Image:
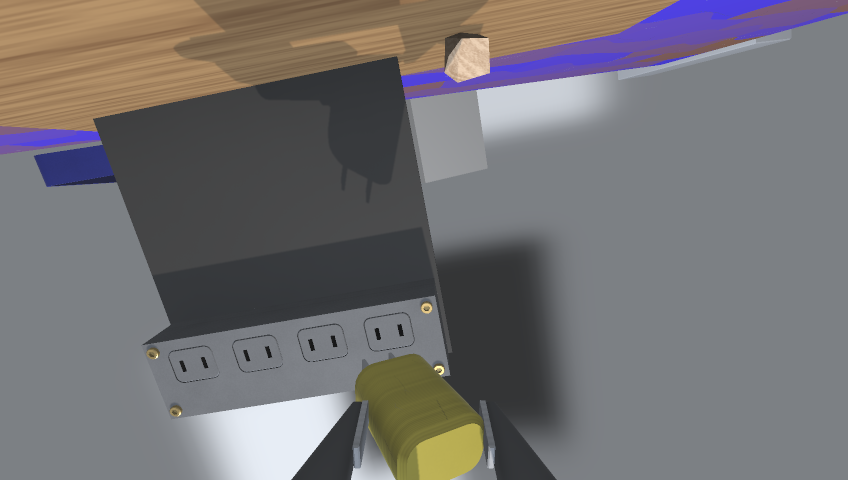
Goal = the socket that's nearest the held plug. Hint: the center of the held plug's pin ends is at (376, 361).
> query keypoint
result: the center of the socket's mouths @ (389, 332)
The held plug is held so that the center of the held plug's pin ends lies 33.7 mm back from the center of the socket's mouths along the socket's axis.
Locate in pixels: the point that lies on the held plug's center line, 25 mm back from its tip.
(398, 390)
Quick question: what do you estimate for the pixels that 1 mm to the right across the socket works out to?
1.8
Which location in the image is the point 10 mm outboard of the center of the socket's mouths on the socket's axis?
(387, 341)
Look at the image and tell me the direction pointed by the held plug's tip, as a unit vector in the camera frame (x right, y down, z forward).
[-0.45, -0.19, 0.87]
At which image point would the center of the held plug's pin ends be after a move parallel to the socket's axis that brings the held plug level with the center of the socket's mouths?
(384, 327)
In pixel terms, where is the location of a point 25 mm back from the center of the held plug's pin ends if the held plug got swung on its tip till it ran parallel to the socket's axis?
(368, 396)
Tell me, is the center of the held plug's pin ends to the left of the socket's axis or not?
Yes
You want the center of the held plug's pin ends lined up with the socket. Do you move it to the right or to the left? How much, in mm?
3 mm right
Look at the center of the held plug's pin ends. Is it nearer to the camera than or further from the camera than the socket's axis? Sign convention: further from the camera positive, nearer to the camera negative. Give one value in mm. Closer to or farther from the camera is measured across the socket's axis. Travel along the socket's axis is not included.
-2
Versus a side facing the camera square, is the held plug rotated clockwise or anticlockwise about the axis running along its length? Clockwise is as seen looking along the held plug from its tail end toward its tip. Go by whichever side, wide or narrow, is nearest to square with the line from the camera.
Clockwise
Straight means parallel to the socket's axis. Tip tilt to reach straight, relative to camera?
8.5° toward the camera.
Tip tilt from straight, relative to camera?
8.5° away from the camera.
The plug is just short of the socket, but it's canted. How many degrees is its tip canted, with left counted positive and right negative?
+26.4°
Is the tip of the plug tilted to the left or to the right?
The tip is tilted to the left.
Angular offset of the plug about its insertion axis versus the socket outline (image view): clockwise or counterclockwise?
clockwise
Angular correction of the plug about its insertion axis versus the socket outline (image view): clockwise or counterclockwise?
counterclockwise
